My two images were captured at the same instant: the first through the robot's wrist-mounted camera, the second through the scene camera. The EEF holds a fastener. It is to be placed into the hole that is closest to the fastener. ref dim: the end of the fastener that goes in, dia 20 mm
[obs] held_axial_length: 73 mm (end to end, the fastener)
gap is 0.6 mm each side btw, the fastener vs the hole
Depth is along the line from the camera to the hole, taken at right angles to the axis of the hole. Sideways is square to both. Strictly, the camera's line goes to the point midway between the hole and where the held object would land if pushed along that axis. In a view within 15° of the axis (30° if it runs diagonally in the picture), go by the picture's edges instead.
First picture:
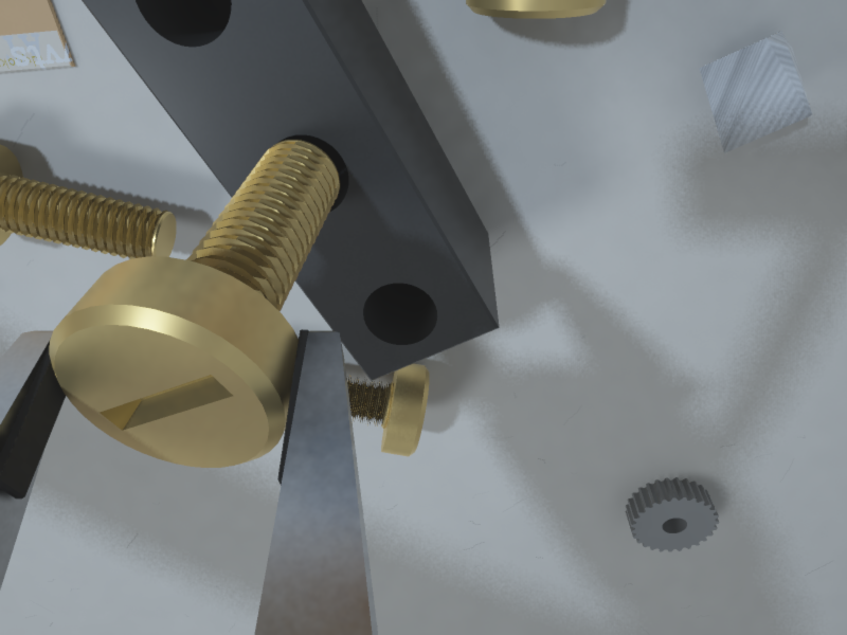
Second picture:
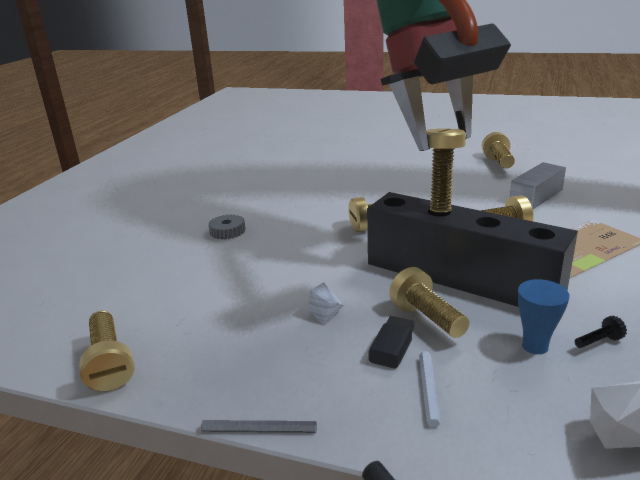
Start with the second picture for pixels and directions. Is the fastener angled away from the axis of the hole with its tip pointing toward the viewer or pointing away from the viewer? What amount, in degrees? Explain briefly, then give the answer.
If it were straight, the fastener would be seen about 65° from end-on
It's seen about 76° from end-on
Its tail end leans 76 - 65 = 11° away from the viewer, so its tip points toward the viewer
=> Toward, 11 deg
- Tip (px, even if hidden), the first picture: [301, 175]
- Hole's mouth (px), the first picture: [306, 177]
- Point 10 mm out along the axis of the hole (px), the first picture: [297, 192]
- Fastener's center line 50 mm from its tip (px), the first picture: [221, 308]
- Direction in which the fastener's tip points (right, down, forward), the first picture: [0.15, -0.66, 0.74]
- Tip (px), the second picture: [440, 210]
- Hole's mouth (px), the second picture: [439, 211]
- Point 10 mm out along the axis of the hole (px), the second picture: [439, 201]
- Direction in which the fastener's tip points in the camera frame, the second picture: [0.02, 0.96, 0.29]
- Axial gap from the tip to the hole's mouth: 1.8 mm
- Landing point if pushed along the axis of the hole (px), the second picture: [440, 212]
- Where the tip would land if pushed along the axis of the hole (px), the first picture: [303, 172]
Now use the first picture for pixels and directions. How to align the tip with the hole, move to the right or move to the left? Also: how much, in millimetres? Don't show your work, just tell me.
Right, 1.2 mm
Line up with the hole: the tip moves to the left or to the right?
Right
